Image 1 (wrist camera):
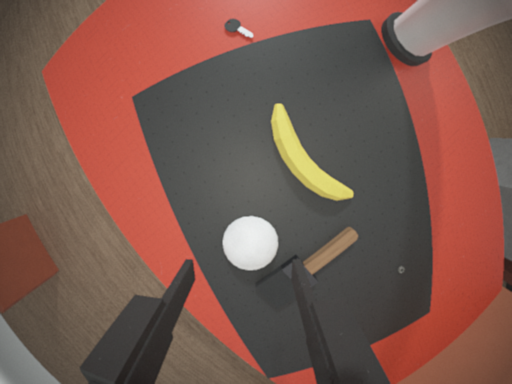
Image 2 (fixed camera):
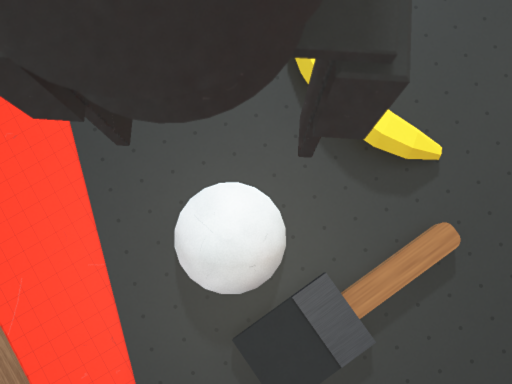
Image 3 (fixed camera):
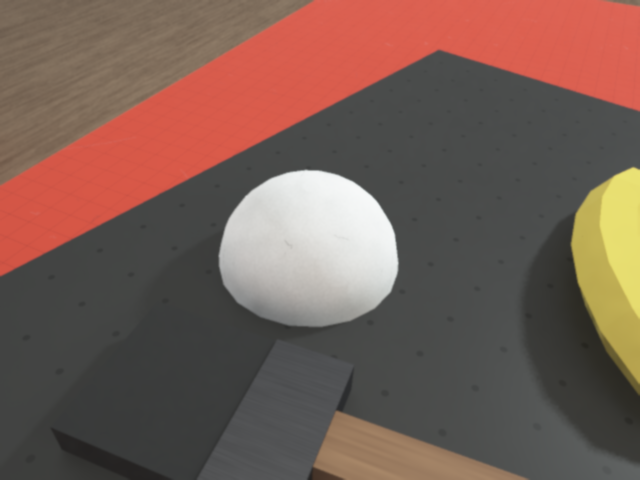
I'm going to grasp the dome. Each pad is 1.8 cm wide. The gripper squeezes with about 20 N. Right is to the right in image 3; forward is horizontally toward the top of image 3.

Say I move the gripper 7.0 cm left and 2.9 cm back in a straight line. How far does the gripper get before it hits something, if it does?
All the way
